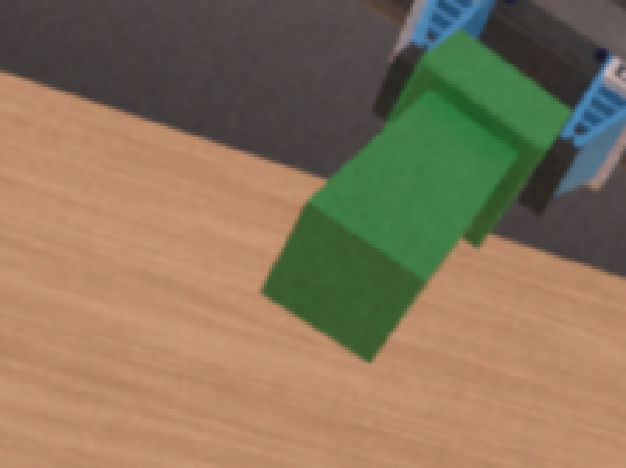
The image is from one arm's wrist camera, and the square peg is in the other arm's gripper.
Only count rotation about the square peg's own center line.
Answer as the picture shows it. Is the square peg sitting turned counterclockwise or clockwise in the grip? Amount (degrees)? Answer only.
5° clockwise
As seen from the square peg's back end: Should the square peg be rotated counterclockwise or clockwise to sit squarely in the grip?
clockwise
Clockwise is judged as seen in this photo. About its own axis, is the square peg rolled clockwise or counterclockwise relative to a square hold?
clockwise
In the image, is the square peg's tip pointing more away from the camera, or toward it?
toward
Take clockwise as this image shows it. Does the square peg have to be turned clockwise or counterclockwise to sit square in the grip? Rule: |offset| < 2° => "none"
counterclockwise
